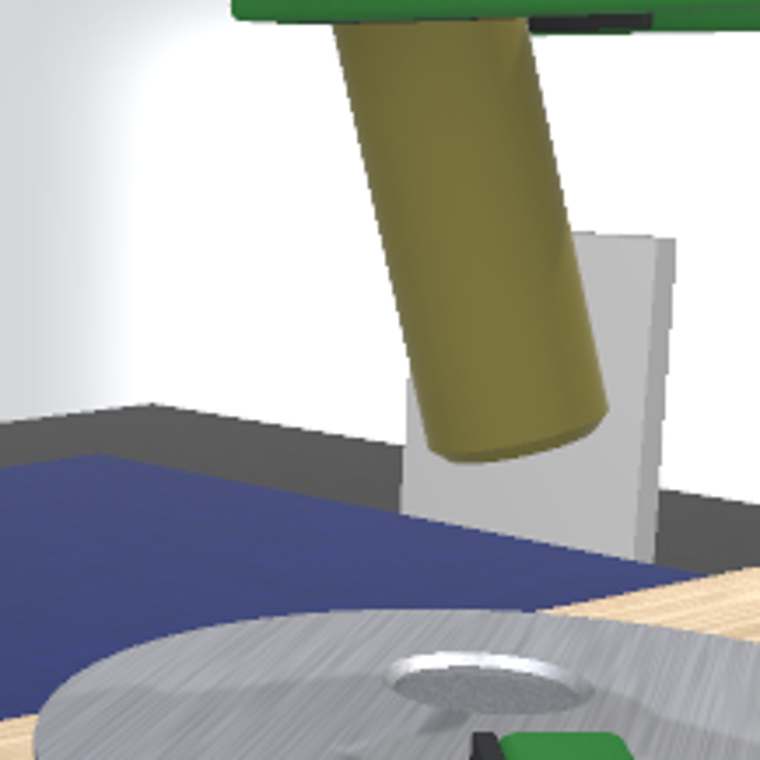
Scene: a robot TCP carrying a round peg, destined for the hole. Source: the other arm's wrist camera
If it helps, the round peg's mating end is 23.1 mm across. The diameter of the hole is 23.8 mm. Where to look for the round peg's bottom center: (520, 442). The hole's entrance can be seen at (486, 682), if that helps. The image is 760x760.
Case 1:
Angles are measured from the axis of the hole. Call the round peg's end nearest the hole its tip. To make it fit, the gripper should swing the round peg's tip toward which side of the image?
Left
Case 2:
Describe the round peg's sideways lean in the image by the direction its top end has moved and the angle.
Left, 15°
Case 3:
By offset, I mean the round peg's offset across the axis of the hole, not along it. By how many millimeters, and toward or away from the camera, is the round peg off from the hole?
3.2 mm away from the camera.
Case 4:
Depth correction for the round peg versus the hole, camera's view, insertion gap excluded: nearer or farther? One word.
nearer
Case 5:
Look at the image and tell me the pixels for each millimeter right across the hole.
7.9
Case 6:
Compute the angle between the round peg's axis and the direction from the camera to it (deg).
79 deg
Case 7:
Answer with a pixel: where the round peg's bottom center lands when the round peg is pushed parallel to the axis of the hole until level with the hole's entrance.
(506, 677)
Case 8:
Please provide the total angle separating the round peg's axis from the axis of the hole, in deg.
15 deg
